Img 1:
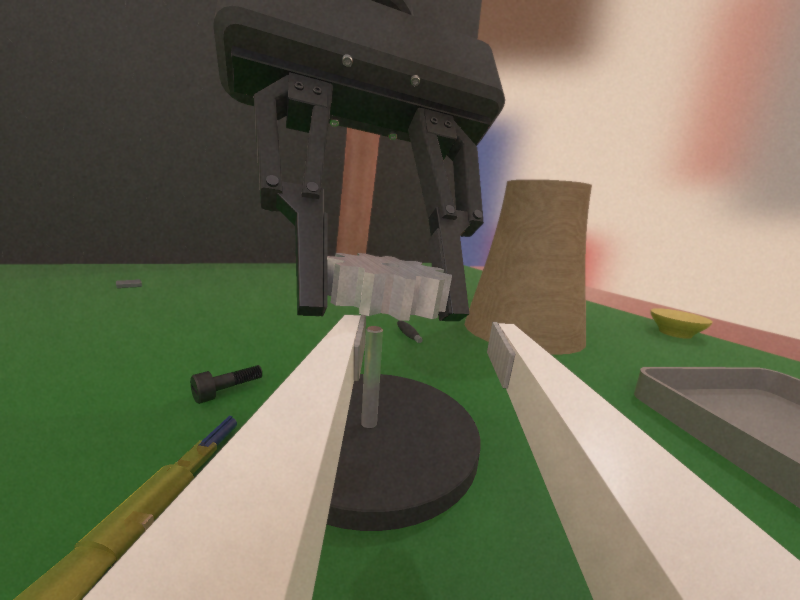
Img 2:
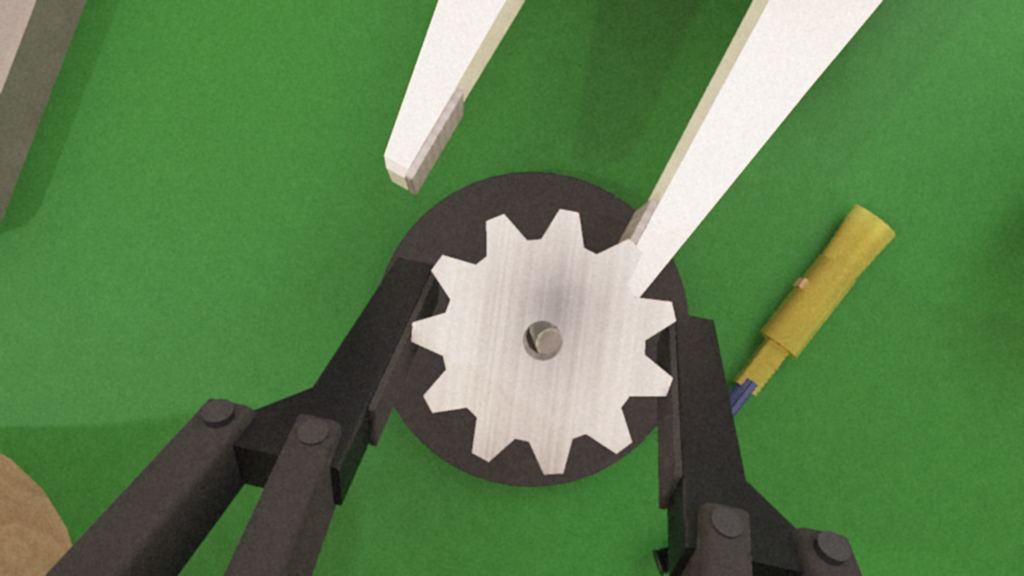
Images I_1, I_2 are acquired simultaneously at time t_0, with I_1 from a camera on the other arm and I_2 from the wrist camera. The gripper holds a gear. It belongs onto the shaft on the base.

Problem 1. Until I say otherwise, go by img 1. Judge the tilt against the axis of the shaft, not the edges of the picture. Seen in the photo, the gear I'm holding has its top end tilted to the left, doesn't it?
No
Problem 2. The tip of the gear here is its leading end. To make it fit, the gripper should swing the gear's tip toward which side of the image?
Right
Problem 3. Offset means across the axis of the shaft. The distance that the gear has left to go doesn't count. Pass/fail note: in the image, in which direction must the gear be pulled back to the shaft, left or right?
Left
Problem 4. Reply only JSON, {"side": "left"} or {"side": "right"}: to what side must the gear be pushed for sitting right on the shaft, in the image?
{"side": "left"}
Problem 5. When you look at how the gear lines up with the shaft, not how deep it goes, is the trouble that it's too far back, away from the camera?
No
